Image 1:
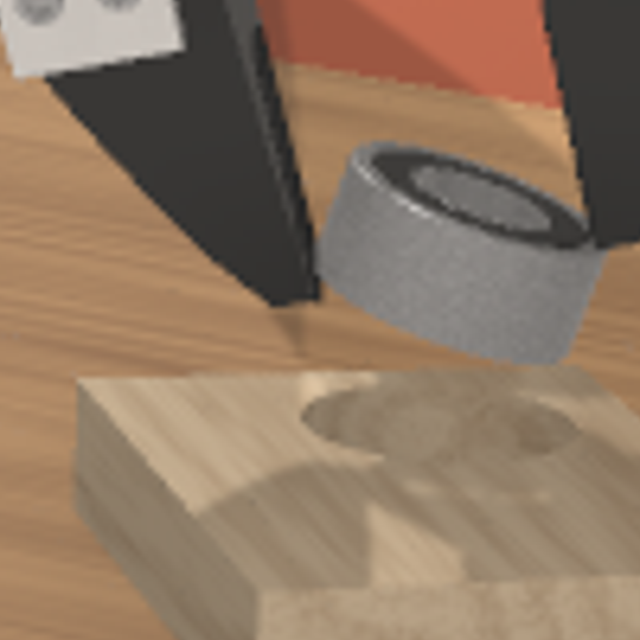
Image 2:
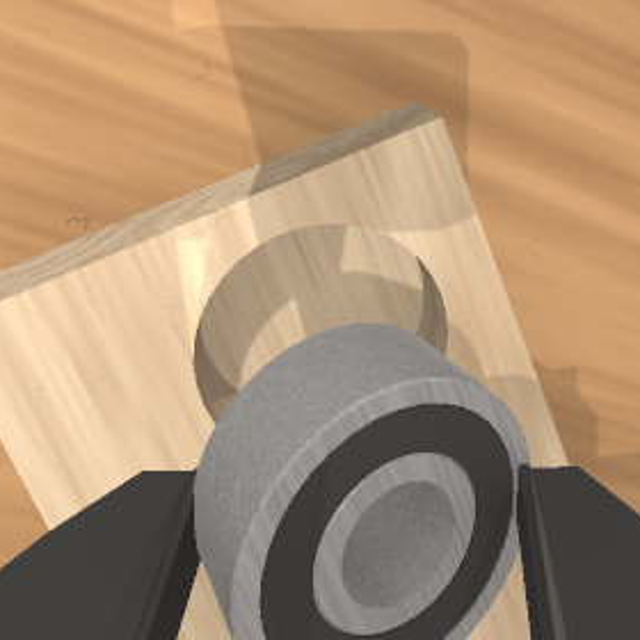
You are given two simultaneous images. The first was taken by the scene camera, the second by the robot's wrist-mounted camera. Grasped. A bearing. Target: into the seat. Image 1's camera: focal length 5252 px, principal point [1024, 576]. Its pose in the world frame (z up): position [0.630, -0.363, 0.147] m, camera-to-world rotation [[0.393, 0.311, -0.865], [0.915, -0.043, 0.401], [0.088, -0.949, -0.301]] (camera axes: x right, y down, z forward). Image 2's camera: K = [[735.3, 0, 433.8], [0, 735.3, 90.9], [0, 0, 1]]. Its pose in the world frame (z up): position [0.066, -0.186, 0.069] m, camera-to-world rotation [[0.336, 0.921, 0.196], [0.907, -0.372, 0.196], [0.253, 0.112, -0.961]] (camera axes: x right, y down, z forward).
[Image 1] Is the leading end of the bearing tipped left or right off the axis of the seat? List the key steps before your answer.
Leading end at [441, 305]
10 mm back along its center line: [473, 220]
If it were straight, that would be at [446, 214]
The difference has a component of 27.2 px right
At about 9.48 px/mm, that's 27.2 / 9.48 = 2.9 mm
Its tail end leans asin(2.9 / 10) = 17° that way, so its leading end points left
Final answer: left
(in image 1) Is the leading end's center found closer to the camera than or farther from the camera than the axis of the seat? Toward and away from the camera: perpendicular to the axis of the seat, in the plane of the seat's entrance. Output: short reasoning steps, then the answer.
Image 1: leading end at [441, 305], seat at [440, 422]
Image 2: leading end at [339, 464], seat at [326, 346]
Let g be the gap along the axis, d the offset away from image 1's camera, and s the offset to the right in image 1
s ≈ -0.6 mm
In image 1 it looks 12.5 mm out along the axis: 0.96 g + 0.28 d = 12.5
In image 2 it looks 11.2 mm out along the axis: 0.44 g - 0.88 d + 0.15 s = 11.2
Solving: g = 14.6 mm, d = -5.5 mm
Final answer: closer
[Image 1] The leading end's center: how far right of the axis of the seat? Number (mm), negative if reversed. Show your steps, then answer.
Leading end at [441, 305], seat at [440, 422]
Gap along the axis ≈ 14.6 mm
Pushed straight in, it lands at [434, 436]
Its miss has a component of 5.3 px left
Scale that way ≈ 9.32 px/mm
Offset = 5.3 / 9.32 = 0.6 mm
Final answer: -0.6
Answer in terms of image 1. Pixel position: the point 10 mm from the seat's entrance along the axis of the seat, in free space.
[445, 333]
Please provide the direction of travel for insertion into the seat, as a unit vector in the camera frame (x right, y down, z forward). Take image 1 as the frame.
[-0.09, 0.95, 0.30]
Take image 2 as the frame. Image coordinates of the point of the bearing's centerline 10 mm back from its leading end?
[386, 525]
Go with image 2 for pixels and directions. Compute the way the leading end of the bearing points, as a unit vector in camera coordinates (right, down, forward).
[-0.52, -0.11, 0.85]
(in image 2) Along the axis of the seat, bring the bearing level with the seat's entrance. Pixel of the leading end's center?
[323, 391]
